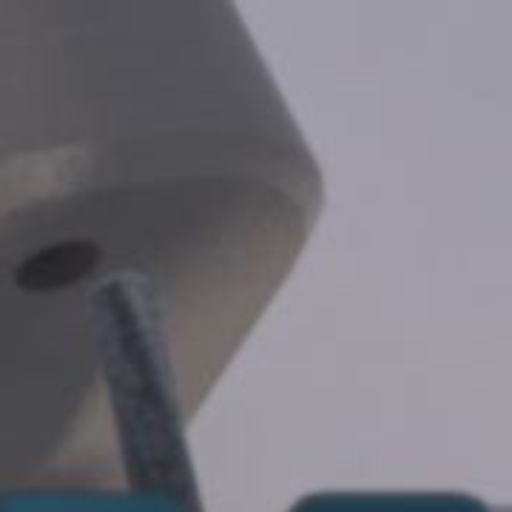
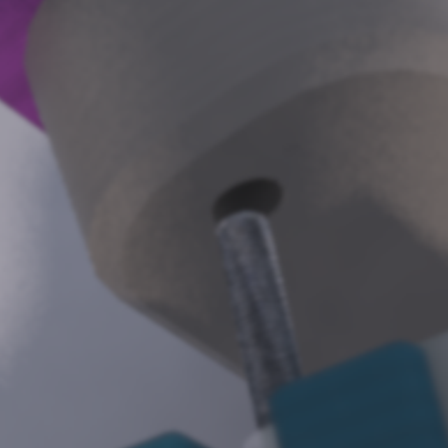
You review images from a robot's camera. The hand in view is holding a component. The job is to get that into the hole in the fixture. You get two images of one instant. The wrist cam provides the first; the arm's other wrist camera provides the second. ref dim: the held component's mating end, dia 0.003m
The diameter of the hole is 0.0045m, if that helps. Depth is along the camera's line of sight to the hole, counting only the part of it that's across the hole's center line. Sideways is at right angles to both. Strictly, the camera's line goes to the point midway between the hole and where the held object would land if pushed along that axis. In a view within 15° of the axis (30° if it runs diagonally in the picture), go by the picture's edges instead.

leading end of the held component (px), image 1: (119, 291)
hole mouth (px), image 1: (58, 269)
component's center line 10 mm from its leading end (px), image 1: (159, 472)
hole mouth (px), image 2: (248, 205)
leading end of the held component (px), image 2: (242, 226)
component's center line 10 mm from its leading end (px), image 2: (273, 373)
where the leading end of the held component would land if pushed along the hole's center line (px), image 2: (219, 174)
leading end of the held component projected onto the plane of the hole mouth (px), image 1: (88, 220)

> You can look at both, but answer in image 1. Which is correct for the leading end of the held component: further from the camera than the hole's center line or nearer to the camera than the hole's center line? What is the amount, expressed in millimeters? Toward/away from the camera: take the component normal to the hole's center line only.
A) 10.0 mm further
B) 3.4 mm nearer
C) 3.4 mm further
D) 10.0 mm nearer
B

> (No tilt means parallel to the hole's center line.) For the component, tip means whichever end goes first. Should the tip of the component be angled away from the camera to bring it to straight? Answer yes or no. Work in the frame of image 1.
no

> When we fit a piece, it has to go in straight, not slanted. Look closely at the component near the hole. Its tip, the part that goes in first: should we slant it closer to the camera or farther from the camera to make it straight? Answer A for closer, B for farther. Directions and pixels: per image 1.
A

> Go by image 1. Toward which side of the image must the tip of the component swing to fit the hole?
Left

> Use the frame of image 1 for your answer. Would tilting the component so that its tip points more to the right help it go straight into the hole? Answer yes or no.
no

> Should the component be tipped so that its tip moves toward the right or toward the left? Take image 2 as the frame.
Its tip should move toward the left.

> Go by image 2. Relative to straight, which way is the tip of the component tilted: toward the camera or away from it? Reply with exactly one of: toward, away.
toward
